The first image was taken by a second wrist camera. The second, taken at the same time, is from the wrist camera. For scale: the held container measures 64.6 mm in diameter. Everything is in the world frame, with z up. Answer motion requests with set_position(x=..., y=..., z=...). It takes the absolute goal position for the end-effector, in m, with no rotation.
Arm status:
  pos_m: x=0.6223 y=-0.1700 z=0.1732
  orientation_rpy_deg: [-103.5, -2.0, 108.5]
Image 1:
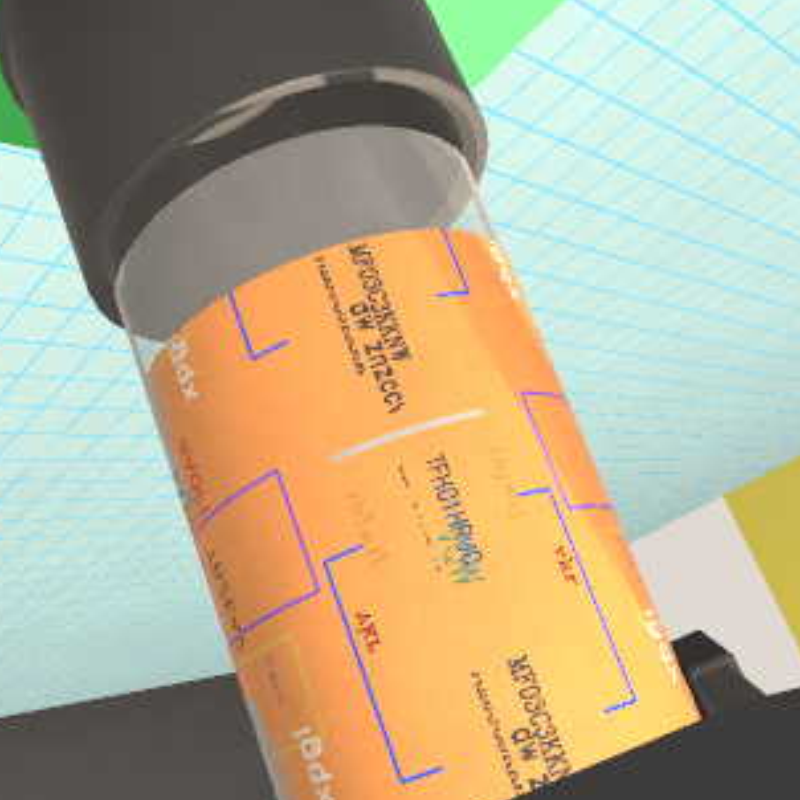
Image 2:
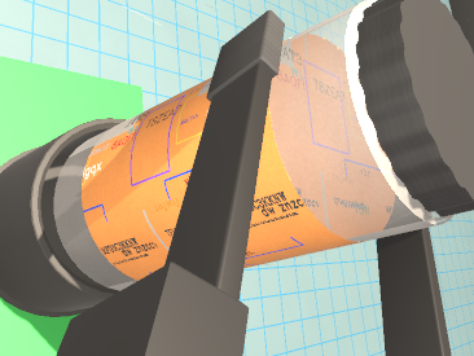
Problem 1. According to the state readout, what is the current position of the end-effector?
x=0.6223 y=-0.1700 z=0.1732
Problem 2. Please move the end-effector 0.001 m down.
set_position(x=0.6223, y=-0.1700, z=0.1722)
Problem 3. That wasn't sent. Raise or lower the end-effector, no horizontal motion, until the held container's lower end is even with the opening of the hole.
set_position(x=0.6223, y=-0.1700, z=0.1692)
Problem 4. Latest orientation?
[-103.5, -2.0, 108.5]
